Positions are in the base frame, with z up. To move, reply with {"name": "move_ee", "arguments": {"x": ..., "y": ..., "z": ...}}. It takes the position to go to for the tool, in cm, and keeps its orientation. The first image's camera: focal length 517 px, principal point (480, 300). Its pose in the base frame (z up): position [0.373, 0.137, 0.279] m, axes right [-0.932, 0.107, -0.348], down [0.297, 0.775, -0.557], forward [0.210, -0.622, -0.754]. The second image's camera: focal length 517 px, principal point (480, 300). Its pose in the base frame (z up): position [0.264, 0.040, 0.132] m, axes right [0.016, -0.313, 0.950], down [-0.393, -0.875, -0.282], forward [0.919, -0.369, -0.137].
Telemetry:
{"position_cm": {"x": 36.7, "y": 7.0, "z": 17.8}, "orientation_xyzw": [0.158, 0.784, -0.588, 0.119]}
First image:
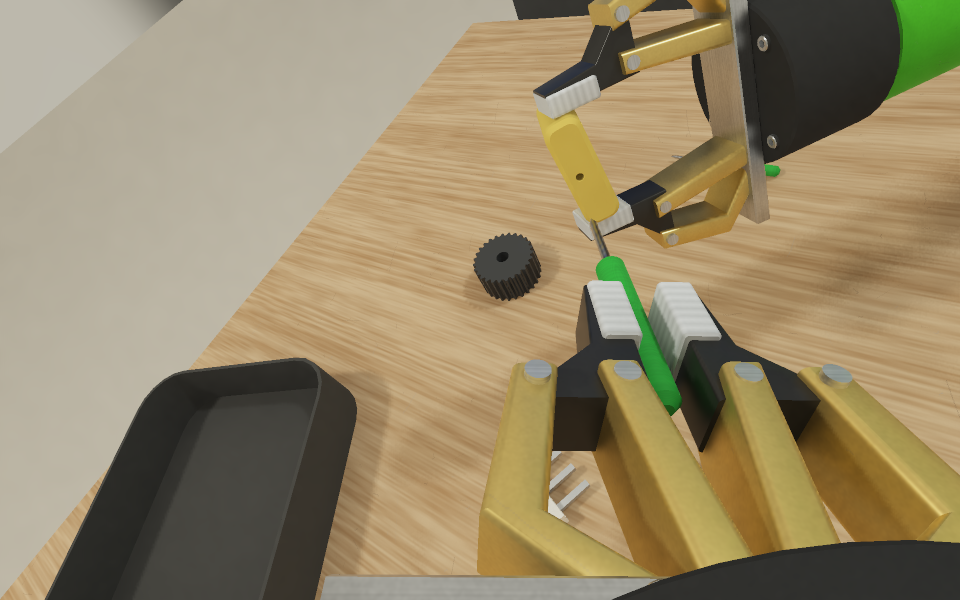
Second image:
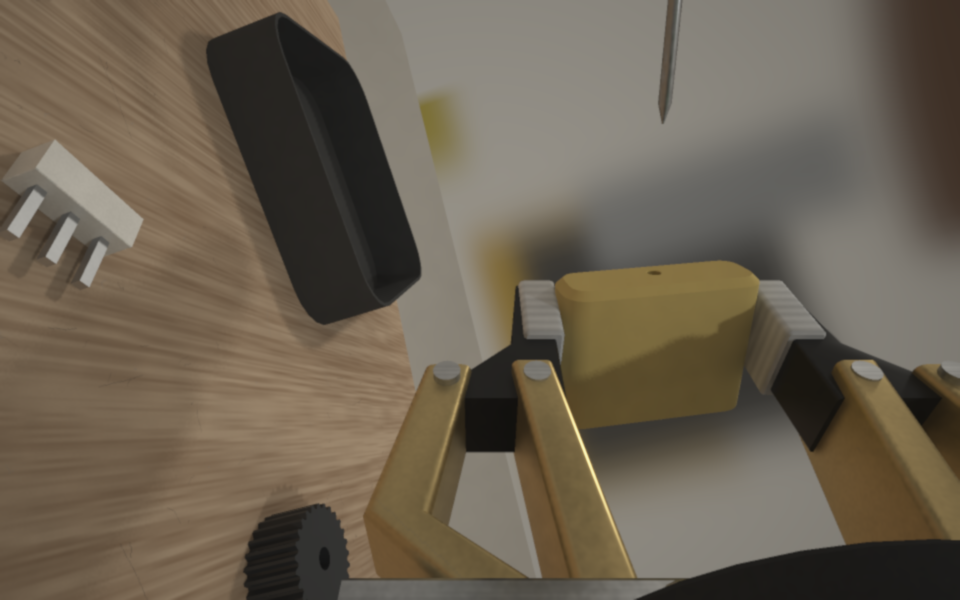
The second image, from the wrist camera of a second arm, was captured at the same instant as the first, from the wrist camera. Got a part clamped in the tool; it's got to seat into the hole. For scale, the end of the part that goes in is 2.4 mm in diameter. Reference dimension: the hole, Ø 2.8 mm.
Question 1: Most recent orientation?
[0.158, 0.784, -0.588, 0.119]

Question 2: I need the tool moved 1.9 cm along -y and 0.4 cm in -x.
{"name": "move_ee", "arguments": {"x": 36.3, "y": 5.1, "z": 17.8}}

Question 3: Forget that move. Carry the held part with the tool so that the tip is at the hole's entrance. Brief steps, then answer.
Now at {"x": 36.7, "y": 7.0, "z": 17.8}
Move by {"x": -0.2, "y": -2.8, "z": -0.7}
x: 36.7 - 0.2 = 36.5
y: 7.0 - 2.8 = 4.2
z: 17.8 - 0.7 = 17.1
Answer: {"name": "move_ee", "arguments": {"x": 36.5, "y": 4.2, "z": 17.1}}
